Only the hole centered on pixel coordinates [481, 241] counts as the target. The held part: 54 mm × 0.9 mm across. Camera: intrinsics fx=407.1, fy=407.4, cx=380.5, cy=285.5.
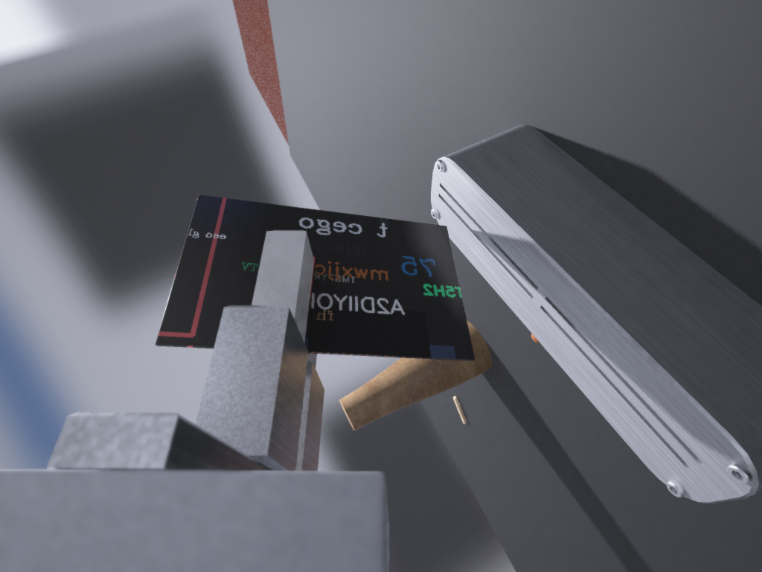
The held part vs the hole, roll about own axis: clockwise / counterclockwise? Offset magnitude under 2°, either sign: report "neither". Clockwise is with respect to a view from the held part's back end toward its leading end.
neither
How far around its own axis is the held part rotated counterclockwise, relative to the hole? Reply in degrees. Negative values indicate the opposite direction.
-1
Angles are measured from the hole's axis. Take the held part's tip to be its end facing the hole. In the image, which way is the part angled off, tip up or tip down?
Tip down
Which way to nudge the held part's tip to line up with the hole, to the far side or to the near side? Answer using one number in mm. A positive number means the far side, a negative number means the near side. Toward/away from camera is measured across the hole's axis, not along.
5
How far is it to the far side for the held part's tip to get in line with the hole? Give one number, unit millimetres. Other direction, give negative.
5
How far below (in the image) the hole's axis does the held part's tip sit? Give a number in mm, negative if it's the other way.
10
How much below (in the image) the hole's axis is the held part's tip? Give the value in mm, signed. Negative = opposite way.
10
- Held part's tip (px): (459, 286)
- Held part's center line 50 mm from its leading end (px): (307, 272)
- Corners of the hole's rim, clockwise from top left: (440, 194), (531, 294), (530, 296), (439, 197)
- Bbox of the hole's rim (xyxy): [439, 194, 531, 296]
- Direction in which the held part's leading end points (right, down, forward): [0.97, 0.09, 0.22]
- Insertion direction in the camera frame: [0.87, -0.42, 0.25]
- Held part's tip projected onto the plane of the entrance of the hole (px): (501, 264)
